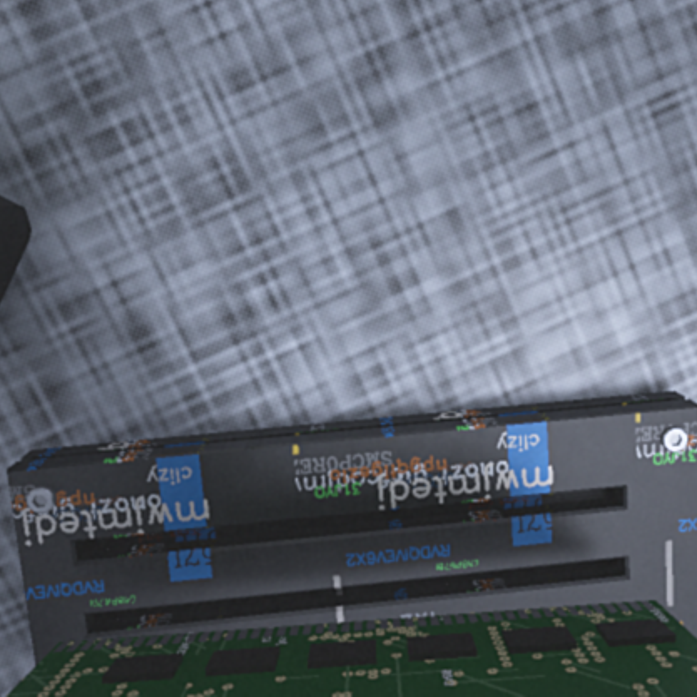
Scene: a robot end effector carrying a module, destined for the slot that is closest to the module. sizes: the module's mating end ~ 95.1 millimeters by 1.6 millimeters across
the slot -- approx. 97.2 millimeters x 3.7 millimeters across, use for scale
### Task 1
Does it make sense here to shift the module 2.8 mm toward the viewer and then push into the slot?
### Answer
No. That move goes the wrong way. Tilt the module's tail end 10° away from the viewer, pivoting on its leading end. Move the module 2.8 mm away from the viewer. Then push it straight in.

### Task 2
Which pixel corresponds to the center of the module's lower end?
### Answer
(361, 625)

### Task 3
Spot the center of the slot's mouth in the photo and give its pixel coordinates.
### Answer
(362, 596)

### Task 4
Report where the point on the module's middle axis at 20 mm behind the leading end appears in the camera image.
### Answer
(359, 686)

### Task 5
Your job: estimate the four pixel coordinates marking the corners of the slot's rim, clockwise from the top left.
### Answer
(86, 615), (623, 558), (624, 577), (89, 635)

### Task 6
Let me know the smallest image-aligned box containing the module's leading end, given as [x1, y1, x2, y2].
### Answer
[75, 600, 640, 650]

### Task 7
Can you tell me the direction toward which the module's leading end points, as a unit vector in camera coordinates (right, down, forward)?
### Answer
[-0.03, 0.06, 1.00]

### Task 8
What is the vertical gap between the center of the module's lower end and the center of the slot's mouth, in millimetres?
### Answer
13.5 mm

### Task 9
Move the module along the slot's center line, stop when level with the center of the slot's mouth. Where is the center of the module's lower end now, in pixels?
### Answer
(359, 581)
